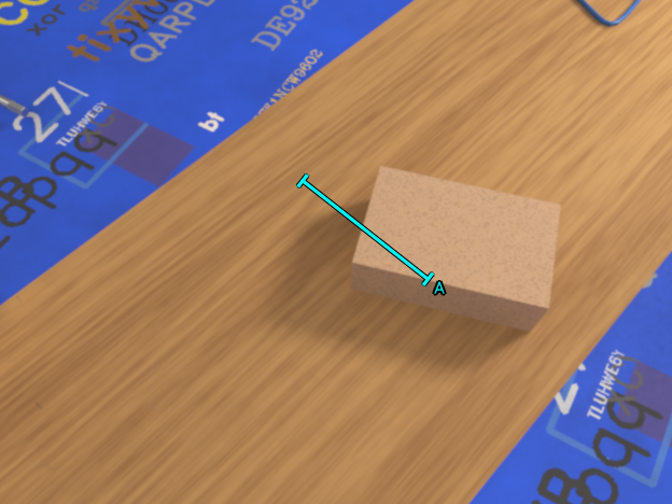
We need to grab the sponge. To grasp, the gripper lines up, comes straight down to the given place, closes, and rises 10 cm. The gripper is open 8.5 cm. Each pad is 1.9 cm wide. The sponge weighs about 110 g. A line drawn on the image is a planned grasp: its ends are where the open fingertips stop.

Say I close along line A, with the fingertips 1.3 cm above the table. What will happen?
A finger hits the sponge on the way in.
